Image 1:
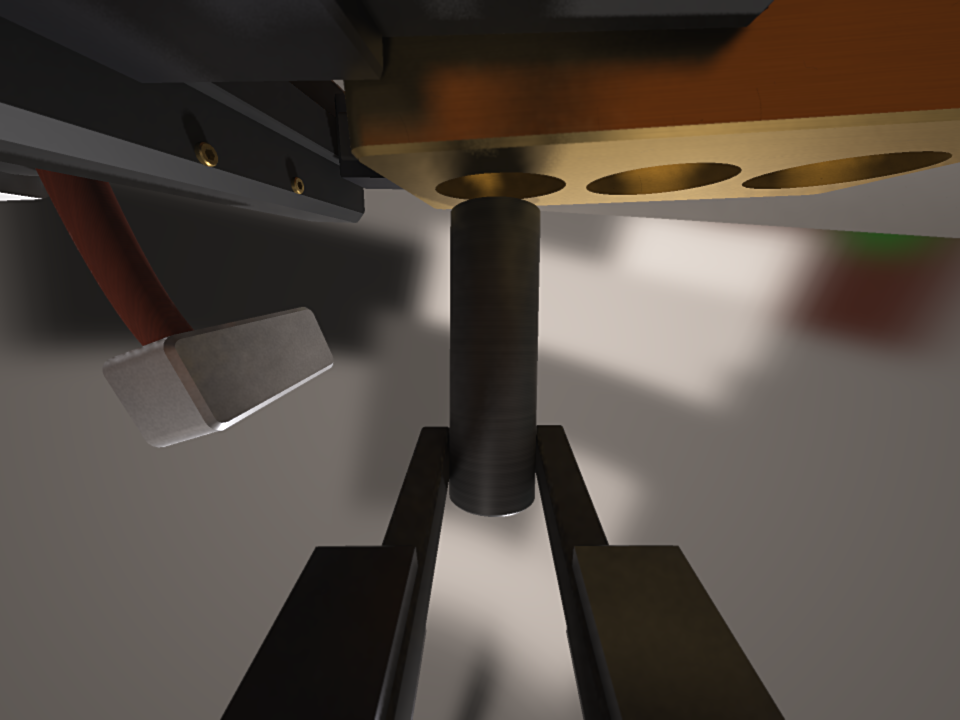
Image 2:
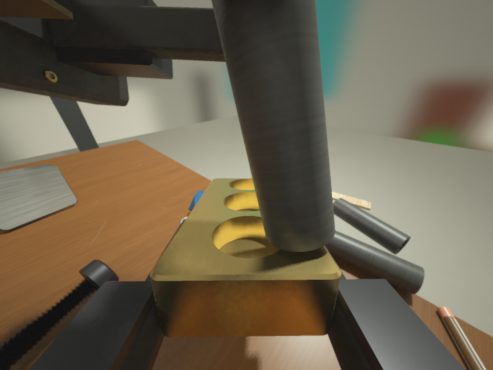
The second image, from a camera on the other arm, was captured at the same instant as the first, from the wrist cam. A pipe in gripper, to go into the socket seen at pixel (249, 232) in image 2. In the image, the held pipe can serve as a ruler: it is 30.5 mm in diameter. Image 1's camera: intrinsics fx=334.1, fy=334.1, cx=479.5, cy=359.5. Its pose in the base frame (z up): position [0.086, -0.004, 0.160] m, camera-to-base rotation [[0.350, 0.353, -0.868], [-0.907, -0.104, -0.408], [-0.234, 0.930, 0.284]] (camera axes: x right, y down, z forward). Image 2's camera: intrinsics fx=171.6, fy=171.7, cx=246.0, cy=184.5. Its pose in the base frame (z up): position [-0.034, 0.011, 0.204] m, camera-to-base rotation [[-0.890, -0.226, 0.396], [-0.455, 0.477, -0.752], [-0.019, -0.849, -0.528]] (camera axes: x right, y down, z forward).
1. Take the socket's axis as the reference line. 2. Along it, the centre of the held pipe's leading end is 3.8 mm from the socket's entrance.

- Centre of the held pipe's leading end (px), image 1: (495, 215)
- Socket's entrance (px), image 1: (499, 189)
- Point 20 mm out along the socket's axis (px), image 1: (500, 265)
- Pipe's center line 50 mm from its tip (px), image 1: (493, 362)
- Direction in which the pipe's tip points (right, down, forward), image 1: [0.01, -1.00, -0.06]
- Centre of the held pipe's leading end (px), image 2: (298, 228)
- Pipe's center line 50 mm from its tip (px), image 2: (279, 113)
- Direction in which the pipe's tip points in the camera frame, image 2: [0.23, 0.93, 0.29]
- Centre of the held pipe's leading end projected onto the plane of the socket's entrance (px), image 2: (297, 235)
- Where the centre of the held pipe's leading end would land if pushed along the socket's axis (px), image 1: (495, 203)

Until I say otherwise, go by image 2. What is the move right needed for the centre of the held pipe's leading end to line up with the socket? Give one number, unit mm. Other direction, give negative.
-22.4

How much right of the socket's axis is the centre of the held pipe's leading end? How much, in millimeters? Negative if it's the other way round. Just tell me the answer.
22.4

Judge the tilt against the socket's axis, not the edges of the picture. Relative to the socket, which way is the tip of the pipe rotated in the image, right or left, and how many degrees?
Right, 13 degrees

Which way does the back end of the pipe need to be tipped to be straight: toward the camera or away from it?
The back end needs to be tipped away from the camera.

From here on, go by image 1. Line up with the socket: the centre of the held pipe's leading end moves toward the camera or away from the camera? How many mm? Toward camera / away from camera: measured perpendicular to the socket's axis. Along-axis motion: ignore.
Toward, 22.4 mm

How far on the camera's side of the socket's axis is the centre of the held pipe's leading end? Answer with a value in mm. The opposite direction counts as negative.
-22.4
